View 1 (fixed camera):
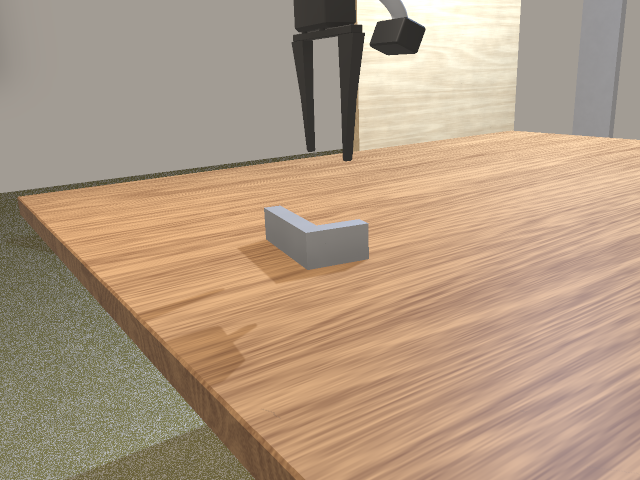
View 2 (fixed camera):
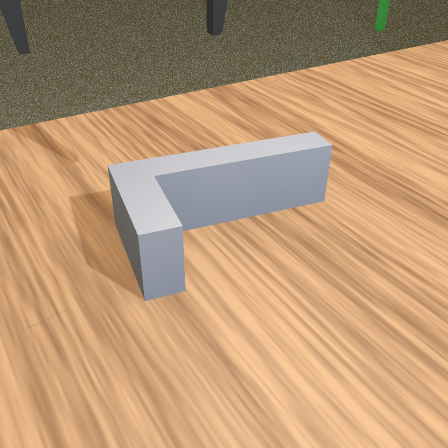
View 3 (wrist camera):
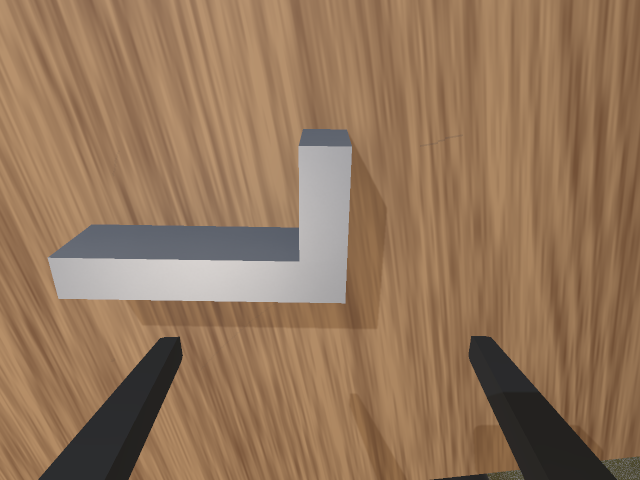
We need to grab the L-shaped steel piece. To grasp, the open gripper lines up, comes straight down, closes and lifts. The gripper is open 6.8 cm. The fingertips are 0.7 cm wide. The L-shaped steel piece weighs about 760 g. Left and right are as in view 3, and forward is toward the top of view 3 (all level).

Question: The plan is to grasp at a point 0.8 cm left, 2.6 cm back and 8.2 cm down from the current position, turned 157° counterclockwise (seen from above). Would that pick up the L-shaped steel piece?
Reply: No.
